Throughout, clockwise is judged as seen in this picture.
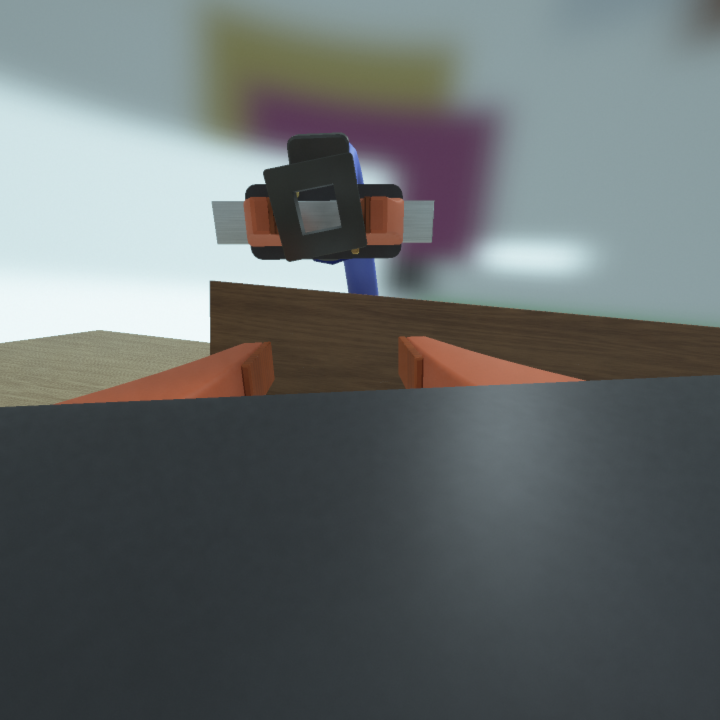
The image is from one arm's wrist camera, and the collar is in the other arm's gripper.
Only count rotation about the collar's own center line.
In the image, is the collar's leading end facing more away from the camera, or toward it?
toward

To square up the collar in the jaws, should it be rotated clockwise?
yes
